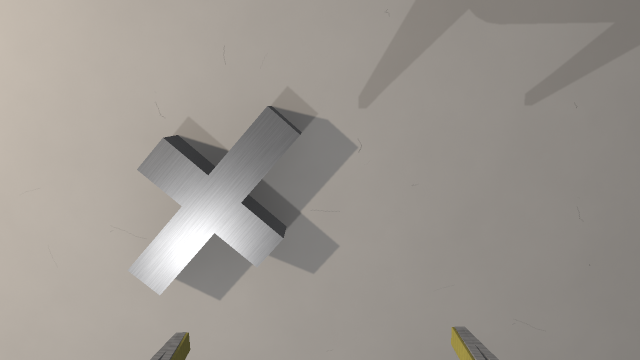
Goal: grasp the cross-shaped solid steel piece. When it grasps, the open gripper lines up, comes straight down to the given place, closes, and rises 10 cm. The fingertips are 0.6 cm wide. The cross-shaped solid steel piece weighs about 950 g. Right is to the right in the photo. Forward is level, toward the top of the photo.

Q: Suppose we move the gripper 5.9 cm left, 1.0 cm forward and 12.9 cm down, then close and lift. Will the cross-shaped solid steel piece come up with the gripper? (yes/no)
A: yes
